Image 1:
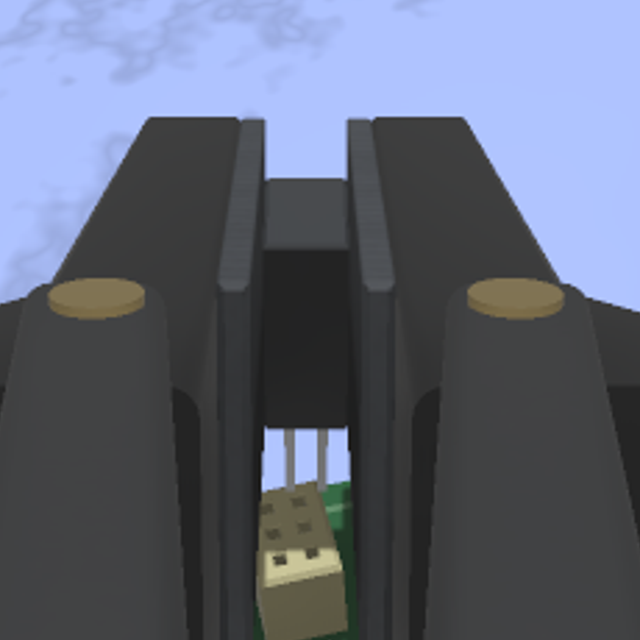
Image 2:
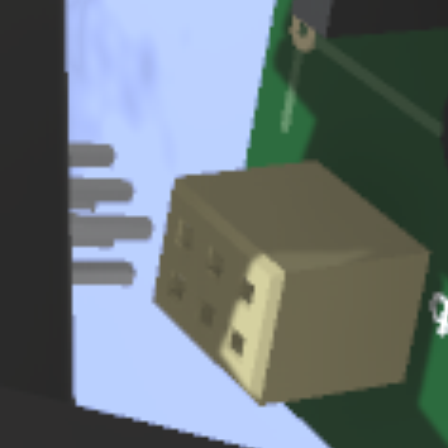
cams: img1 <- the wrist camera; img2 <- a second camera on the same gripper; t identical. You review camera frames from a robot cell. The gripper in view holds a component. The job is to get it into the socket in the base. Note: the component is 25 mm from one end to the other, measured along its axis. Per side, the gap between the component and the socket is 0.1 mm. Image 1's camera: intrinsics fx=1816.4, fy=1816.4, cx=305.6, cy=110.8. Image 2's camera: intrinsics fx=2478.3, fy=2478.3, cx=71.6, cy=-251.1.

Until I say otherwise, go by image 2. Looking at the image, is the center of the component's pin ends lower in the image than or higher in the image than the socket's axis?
higher
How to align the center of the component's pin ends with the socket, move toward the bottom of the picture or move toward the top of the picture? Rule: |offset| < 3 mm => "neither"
down
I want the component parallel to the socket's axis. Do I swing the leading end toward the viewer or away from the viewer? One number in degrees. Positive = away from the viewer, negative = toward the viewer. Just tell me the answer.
3
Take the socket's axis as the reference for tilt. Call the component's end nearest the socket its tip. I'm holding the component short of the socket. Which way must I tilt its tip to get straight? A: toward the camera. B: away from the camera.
B
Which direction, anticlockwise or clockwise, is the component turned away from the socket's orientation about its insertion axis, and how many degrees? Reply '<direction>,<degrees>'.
clockwise,12
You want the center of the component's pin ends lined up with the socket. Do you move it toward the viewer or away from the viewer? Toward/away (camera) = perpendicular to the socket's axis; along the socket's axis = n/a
toward
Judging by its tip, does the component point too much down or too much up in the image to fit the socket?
down
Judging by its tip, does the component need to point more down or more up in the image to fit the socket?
up
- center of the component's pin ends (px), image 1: (306, 465)
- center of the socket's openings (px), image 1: (289, 529)
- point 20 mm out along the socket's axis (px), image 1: (270, 357)
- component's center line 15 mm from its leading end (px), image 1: (306, 316)
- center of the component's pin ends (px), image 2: (120, 214)
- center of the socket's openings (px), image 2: (209, 289)
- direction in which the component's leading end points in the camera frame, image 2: [0.90, 0.11, 0.42]
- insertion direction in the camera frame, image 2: [0.86, -0.01, 0.50]
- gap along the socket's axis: 3.0 mm
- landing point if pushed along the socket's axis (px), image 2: (177, 207)
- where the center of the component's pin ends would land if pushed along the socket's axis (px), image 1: (308, 489)
